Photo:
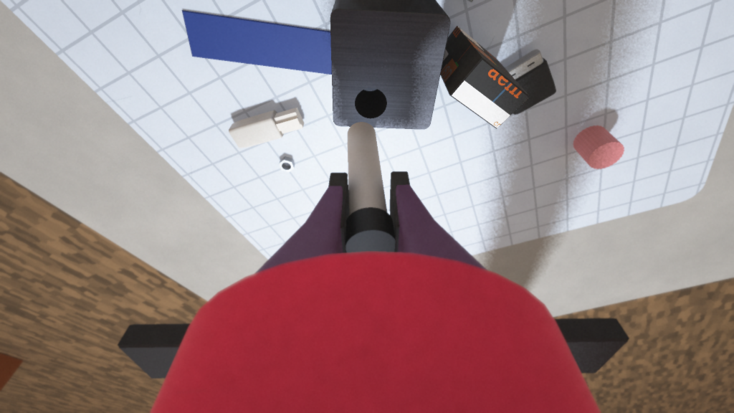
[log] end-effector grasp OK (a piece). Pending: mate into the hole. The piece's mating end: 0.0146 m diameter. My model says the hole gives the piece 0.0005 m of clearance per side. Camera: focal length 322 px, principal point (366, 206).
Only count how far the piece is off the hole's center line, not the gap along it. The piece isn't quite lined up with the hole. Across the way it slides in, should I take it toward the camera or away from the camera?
toward
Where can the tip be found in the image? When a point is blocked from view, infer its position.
(361, 133)
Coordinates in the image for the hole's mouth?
(370, 103)
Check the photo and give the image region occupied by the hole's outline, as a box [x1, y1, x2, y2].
[354, 87, 386, 118]
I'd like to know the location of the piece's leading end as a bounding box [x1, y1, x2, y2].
[348, 122, 374, 144]
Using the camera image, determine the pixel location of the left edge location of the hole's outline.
(354, 103)
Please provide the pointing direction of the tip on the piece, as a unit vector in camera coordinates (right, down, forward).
[-0.06, -0.69, 0.73]
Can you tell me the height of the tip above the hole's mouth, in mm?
2.1 mm
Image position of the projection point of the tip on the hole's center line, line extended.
(370, 105)
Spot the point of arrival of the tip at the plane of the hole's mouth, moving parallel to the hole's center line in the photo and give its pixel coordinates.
(361, 131)
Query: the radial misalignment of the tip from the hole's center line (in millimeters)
16.0 mm
